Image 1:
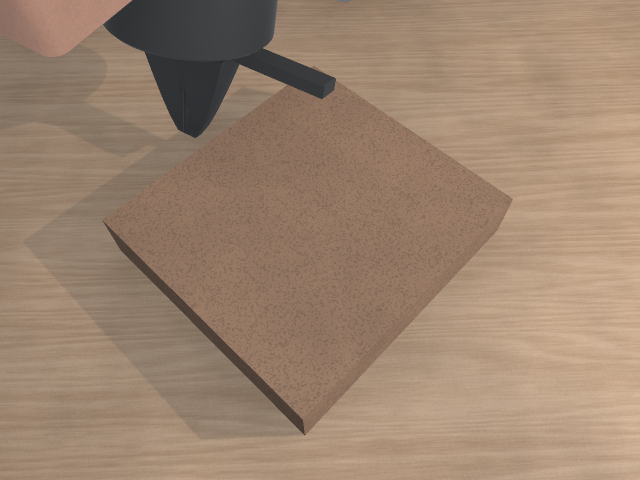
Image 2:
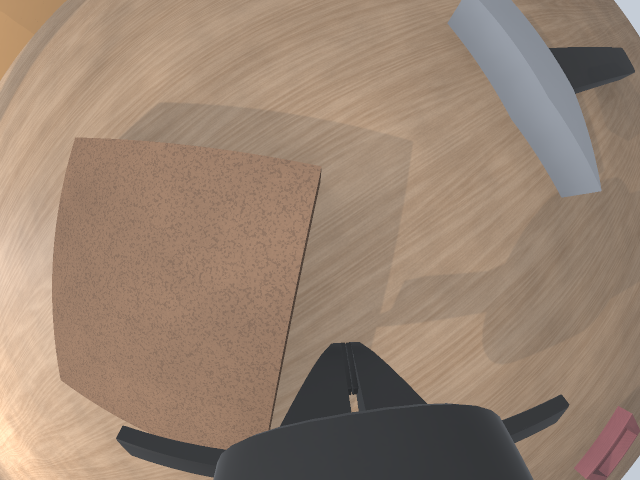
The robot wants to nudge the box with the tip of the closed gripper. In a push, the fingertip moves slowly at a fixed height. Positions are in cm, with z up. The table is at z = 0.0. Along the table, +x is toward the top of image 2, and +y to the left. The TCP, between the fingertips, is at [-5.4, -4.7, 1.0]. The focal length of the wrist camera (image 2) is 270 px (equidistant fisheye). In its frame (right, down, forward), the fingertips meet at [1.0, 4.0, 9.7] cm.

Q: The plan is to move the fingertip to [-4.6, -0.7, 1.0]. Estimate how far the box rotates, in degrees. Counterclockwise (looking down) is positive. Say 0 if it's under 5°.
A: 0
